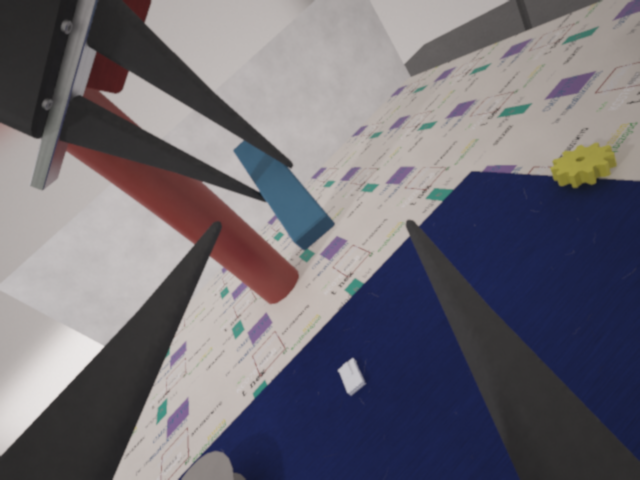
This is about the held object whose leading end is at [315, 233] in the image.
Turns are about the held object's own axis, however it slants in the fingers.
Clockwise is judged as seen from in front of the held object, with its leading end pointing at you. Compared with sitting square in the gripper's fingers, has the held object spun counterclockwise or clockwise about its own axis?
Clockwise
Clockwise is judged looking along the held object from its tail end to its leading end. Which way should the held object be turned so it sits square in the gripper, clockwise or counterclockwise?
Clockwise
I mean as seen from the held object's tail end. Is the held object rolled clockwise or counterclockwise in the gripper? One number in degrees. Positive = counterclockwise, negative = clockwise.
20
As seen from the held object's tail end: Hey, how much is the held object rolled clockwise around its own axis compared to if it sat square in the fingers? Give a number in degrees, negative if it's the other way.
-20
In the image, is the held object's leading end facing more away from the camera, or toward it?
Toward
